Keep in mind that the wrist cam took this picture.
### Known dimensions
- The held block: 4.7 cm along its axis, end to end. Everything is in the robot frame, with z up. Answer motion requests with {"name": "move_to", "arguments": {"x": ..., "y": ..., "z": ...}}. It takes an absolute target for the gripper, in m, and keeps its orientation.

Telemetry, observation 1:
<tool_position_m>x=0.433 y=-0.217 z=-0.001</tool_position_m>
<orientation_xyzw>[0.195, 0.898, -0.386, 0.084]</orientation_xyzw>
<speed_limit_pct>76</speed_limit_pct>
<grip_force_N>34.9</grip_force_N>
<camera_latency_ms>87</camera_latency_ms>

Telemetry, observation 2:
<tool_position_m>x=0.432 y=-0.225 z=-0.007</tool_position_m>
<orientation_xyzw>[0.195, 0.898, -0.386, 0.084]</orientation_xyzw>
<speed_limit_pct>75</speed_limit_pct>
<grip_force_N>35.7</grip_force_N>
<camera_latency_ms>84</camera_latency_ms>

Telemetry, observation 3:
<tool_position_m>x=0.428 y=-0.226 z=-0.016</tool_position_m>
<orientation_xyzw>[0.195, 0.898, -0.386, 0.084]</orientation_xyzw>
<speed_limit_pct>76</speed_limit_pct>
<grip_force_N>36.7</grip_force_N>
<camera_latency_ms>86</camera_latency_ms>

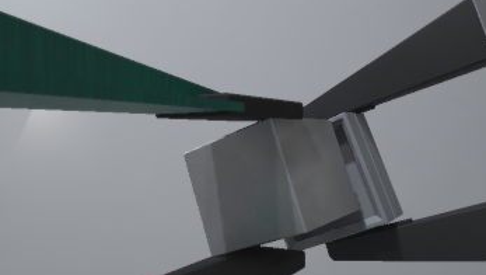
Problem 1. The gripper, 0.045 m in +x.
{"name": "move_to", "arguments": {"x": 0.473, "y": -0.226, "z": -0.016}}
